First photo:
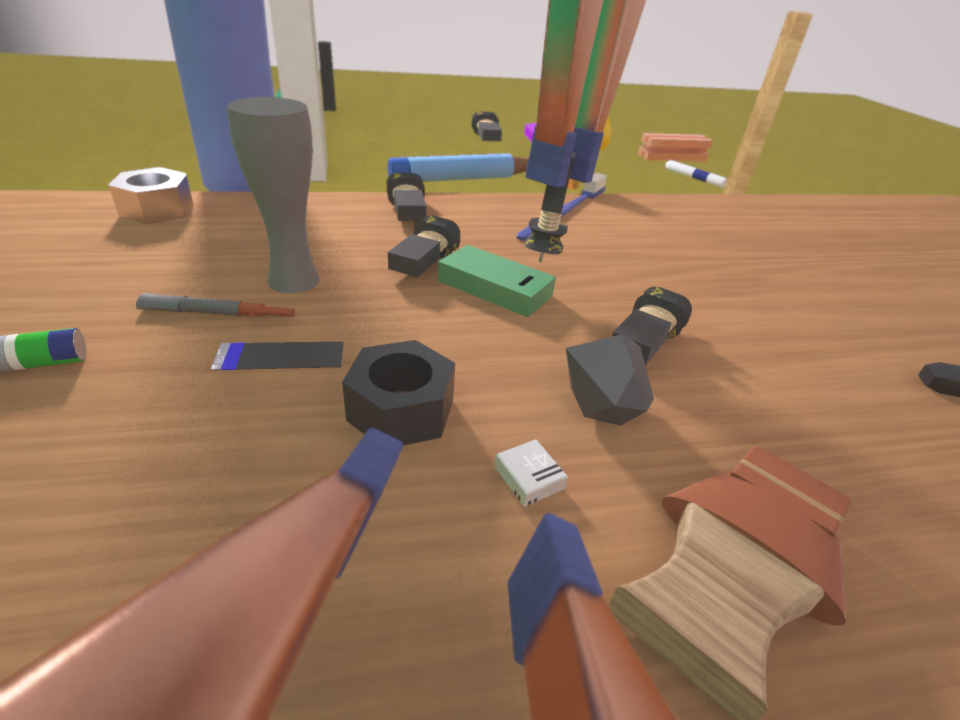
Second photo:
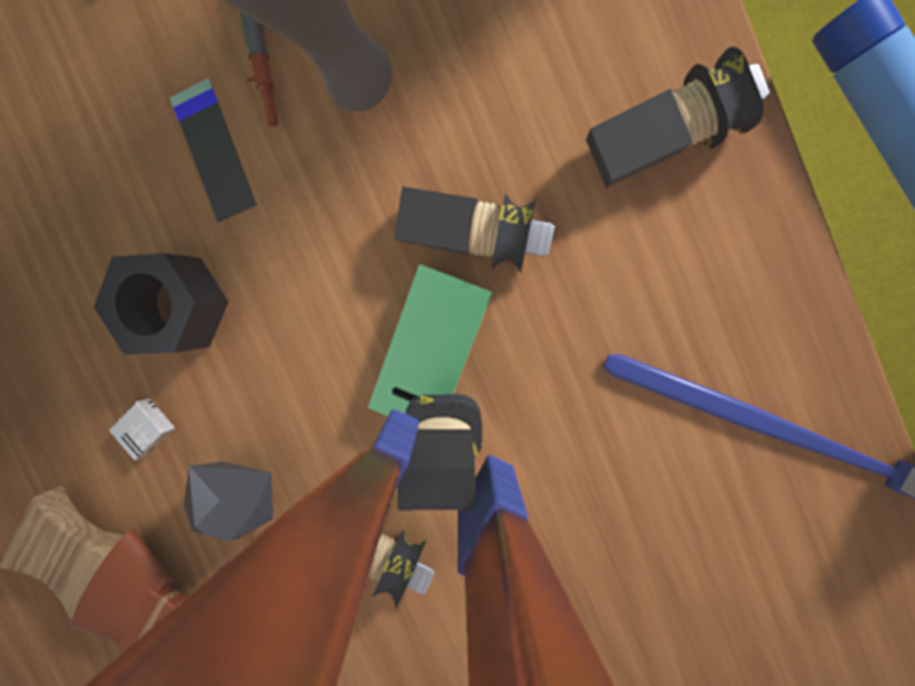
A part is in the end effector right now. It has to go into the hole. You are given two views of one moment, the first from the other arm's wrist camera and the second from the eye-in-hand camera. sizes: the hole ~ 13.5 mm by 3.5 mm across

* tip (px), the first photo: (540, 259)
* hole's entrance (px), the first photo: (526, 280)
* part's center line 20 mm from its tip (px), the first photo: (548, 223)
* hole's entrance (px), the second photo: (408, 396)
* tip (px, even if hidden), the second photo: (443, 415)
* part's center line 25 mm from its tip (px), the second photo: (441, 441)
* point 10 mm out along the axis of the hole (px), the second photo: (401, 402)
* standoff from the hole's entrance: 6.4 mm
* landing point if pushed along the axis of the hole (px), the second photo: (446, 410)
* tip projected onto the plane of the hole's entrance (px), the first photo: (539, 269)
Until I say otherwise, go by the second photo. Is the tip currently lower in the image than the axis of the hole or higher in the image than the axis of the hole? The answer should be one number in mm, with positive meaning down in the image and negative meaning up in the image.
+5.2
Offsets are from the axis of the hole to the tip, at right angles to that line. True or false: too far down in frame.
True
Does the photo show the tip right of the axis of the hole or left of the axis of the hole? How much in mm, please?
14.9 mm right
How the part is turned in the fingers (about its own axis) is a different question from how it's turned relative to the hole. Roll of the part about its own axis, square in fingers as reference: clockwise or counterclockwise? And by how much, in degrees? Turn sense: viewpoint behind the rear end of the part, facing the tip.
27° counterclockwise
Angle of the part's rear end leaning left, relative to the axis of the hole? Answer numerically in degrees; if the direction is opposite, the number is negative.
-8
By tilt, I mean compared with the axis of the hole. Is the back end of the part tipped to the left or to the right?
right
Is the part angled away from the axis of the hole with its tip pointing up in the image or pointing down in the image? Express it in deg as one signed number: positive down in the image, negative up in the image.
-3
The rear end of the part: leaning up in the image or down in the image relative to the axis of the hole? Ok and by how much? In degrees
3° down
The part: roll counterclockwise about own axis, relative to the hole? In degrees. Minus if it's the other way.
+21
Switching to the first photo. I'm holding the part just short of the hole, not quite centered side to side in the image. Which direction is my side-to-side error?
Rightward.
